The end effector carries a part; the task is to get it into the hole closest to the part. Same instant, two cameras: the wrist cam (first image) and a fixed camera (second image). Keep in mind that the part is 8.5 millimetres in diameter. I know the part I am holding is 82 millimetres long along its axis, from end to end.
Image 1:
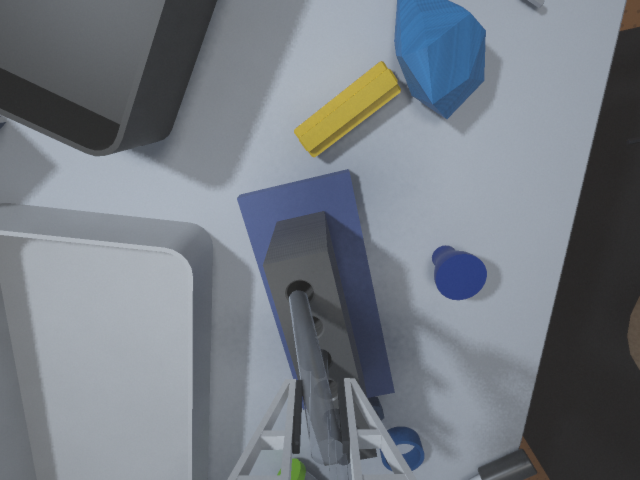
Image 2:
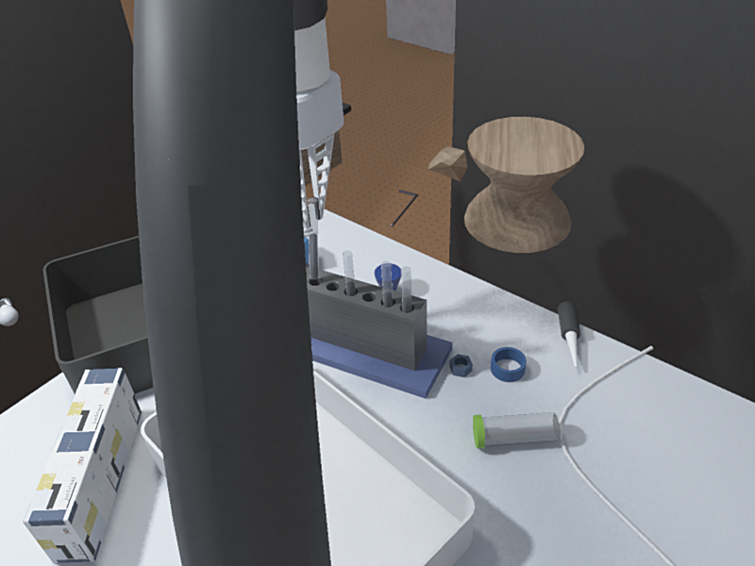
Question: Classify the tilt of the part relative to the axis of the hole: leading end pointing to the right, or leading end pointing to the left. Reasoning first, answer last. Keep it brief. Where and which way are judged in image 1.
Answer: Leading end at (298, 297)
50 mm back along its center line: (312, 370)
If it were straight, that would be at (291, 371)
The difference has a component of 20.4 px to the right
At about 3.07 px/mm, that's 20.4 / 3.07 = 6.6 mm
Its rear end leans asin(6.6 / 50) = 8° that way, so its leading end points to the left
Answer: Left
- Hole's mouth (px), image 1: (300, 293)
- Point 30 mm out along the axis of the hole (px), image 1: (297, 329)
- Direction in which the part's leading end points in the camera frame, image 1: [-0.13, -0.35, 0.93]
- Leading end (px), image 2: (314, 277)
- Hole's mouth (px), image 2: (315, 281)
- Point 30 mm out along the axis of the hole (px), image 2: (312, 256)
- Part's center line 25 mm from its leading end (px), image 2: (313, 254)
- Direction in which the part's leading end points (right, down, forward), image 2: [-0.05, 0.81, 0.58]
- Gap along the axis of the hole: 5.1 mm
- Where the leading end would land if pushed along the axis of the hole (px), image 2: (314, 281)
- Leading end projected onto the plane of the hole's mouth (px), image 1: (298, 292)
